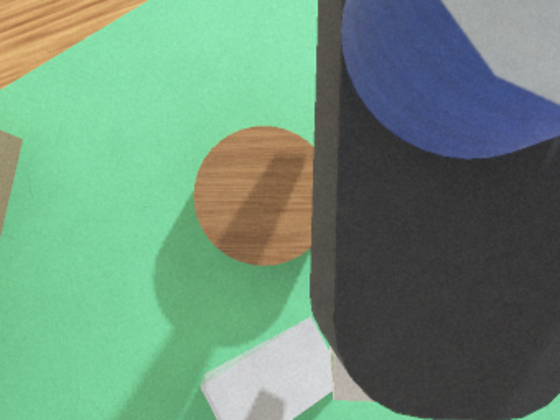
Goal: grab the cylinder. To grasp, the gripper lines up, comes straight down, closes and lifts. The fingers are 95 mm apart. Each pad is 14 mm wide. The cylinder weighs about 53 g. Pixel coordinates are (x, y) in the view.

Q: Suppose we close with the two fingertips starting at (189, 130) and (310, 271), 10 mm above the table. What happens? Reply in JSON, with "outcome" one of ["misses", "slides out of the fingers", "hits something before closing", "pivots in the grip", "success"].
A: {"outcome": "success"}
